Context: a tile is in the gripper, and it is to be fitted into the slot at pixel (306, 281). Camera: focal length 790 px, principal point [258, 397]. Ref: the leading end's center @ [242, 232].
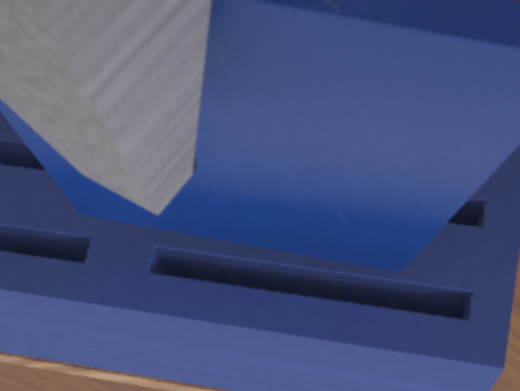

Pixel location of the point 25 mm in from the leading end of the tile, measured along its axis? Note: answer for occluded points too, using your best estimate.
[241, 197]
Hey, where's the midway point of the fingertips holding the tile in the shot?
[197, 113]
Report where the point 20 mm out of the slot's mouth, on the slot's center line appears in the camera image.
[301, 239]
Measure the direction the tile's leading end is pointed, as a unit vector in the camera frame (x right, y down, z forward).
[-0.01, 0.04, 1.00]
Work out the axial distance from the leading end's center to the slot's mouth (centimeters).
0.82
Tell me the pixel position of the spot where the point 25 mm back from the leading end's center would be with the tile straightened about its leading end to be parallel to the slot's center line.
[225, 167]
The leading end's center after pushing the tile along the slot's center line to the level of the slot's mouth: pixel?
[247, 250]
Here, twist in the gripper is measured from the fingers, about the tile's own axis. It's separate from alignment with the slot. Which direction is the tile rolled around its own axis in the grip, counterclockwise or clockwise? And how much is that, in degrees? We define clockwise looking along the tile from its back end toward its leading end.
24° counterclockwise
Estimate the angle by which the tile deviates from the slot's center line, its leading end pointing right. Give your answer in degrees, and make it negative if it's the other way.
-4
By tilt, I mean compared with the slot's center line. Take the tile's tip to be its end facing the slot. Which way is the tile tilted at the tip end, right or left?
Left
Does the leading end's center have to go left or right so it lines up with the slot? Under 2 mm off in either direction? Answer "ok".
Right
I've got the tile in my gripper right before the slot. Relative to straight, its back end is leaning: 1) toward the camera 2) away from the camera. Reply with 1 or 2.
1
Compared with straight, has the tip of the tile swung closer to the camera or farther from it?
farther
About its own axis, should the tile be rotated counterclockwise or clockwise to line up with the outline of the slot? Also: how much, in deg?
1° clockwise
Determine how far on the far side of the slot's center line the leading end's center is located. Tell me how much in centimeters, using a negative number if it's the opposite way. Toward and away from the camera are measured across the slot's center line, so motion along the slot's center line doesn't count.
1.01
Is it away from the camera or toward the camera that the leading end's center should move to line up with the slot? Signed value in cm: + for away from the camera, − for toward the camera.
-1.01
